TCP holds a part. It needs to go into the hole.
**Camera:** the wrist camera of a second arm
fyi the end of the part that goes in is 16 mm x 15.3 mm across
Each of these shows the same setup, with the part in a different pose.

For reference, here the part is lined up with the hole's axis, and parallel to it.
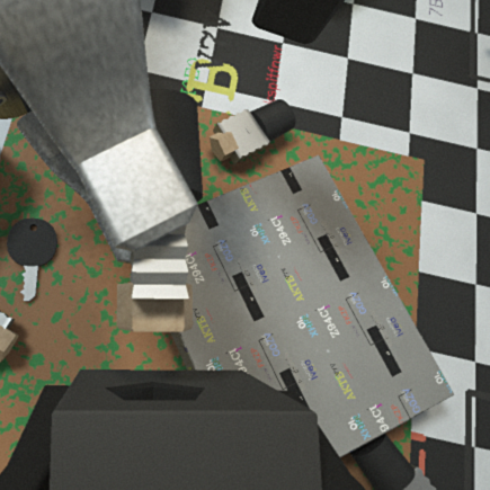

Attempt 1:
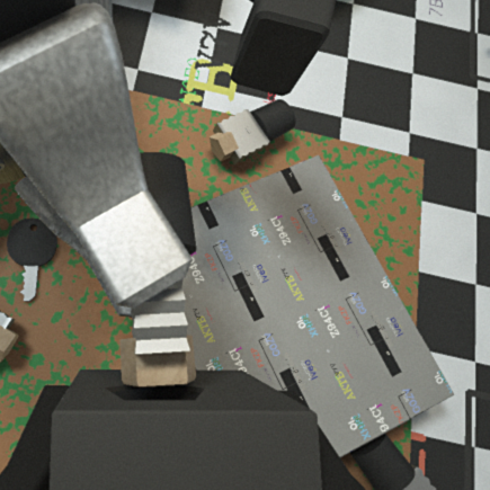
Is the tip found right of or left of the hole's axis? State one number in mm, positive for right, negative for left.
0.8
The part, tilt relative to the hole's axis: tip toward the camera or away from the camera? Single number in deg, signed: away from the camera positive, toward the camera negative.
-5
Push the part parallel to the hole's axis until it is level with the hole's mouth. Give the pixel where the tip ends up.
[160, 387]

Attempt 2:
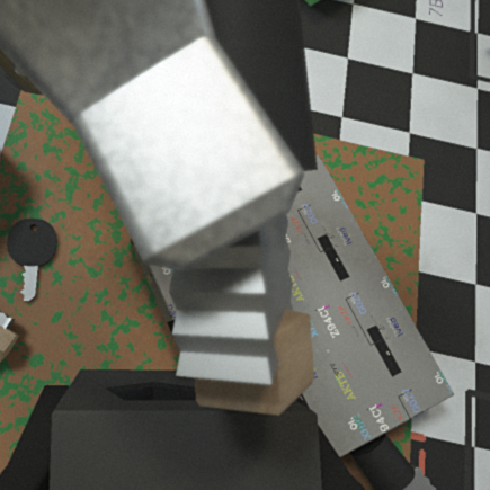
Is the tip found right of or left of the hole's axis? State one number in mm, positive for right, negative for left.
14.5
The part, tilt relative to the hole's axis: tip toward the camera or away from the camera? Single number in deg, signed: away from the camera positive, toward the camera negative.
14
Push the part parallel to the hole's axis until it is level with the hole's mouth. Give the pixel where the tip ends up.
[250, 440]

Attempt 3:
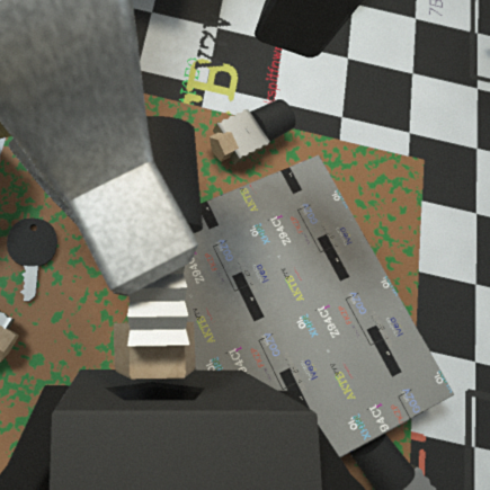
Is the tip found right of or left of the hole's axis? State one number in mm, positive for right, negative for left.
0.0
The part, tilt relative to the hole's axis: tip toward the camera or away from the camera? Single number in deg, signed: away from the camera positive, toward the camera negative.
0
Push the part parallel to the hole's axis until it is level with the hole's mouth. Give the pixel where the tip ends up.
[155, 395]

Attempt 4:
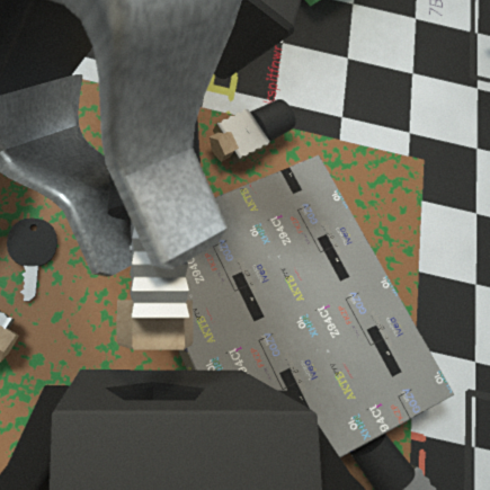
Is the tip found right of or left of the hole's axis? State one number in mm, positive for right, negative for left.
0.0
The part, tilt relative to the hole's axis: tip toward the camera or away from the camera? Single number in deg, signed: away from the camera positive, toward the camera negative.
0
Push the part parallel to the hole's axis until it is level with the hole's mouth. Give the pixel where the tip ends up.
[156, 391]

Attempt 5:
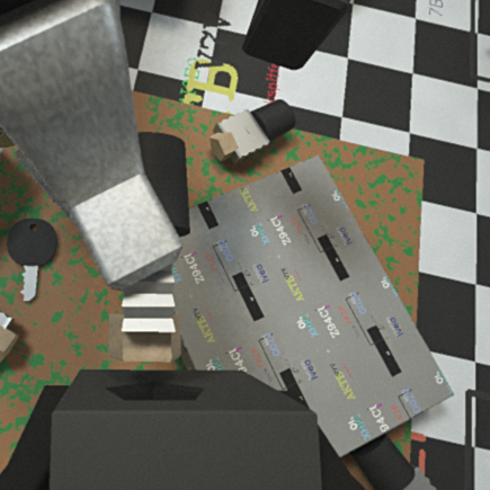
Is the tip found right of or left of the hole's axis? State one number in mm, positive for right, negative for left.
-2.2
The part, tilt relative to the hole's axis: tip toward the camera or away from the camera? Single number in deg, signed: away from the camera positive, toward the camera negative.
-1
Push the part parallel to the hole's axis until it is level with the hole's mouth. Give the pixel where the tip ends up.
[145, 385]

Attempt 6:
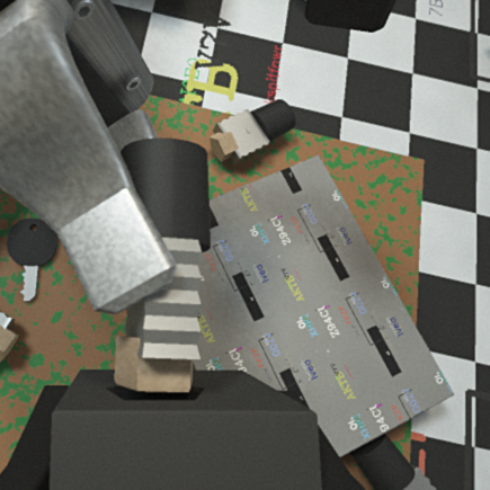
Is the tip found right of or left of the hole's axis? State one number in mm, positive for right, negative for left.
0.0
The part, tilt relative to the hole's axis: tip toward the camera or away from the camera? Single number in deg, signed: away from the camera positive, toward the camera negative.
-3
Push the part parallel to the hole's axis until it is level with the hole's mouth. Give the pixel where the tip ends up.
[156, 393]
